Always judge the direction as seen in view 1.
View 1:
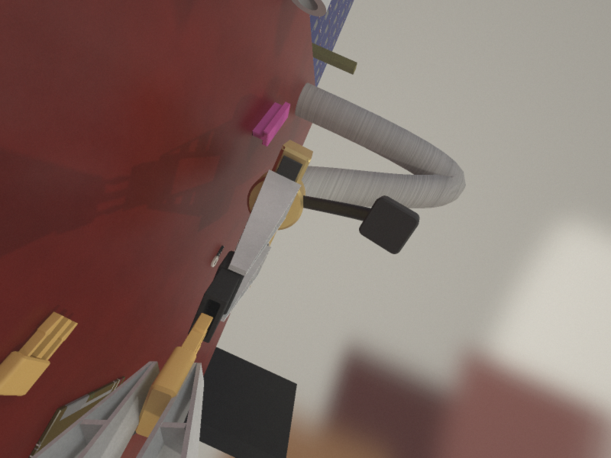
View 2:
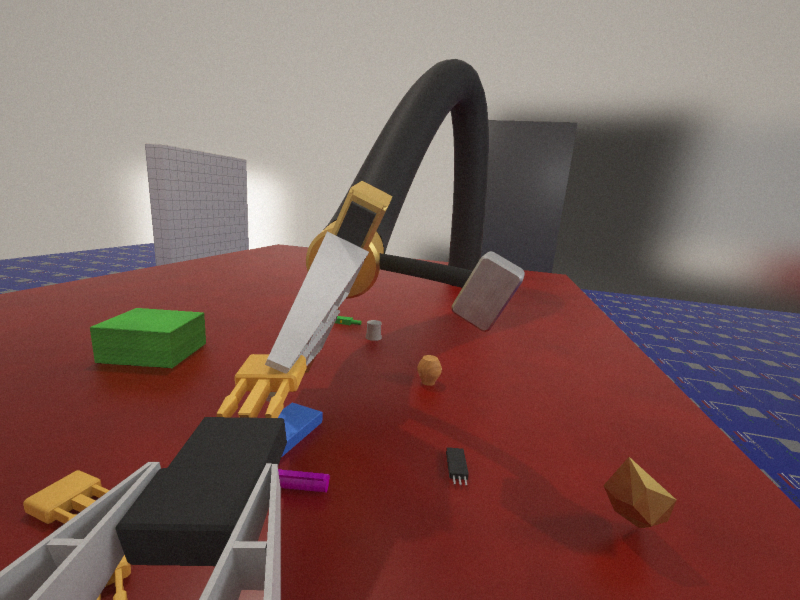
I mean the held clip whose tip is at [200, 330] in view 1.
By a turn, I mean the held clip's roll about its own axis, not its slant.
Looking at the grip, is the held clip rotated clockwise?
yes
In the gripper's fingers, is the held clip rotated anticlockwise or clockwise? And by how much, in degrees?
clockwise, 26°
